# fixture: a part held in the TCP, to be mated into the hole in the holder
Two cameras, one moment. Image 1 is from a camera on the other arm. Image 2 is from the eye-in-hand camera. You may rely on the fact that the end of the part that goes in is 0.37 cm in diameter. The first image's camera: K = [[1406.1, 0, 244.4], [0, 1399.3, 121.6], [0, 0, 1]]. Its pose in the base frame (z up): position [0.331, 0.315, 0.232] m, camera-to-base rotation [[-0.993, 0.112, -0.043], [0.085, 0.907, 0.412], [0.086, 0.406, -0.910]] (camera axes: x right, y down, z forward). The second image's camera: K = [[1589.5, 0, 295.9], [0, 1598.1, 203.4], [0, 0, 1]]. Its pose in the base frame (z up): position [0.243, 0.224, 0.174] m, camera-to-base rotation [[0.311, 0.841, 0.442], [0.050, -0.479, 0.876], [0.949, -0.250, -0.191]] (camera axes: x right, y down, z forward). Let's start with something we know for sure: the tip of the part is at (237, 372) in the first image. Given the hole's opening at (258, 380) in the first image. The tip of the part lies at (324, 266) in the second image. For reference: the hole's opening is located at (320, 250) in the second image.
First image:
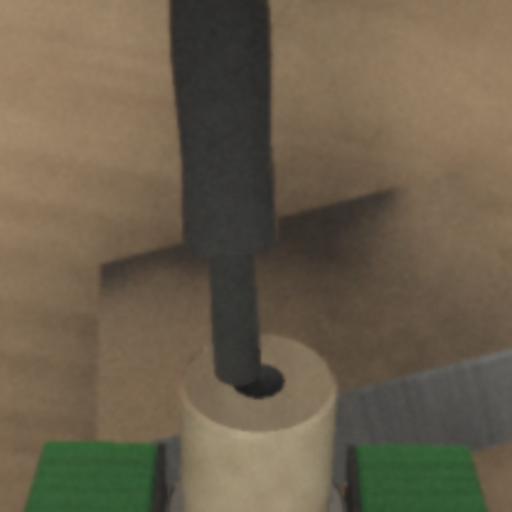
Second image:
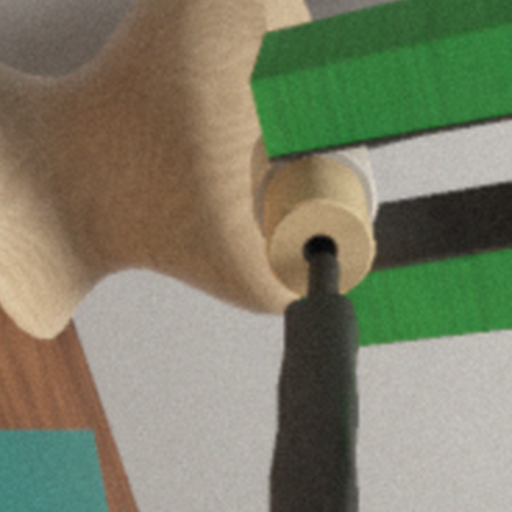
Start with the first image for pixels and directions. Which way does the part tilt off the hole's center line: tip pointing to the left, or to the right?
Right
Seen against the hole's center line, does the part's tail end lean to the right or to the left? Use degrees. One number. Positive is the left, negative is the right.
+2.7
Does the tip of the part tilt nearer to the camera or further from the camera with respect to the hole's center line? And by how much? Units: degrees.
5.0° nearer
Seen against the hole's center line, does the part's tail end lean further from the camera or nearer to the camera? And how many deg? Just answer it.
5.0° further
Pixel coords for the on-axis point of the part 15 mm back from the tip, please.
(229, 203)
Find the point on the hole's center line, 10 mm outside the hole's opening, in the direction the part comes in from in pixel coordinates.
(260, 278)
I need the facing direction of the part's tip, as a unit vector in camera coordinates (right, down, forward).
[0.04, 0.90, 0.44]
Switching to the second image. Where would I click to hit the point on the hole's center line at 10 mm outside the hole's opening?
(325, 288)
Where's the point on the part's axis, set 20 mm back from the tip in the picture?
(320, 359)
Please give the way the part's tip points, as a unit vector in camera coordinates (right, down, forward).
[0.04, -0.43, 0.90]
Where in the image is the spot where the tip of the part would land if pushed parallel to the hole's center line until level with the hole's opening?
(323, 263)
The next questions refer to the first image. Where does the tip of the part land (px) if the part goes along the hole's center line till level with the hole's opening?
(237, 381)
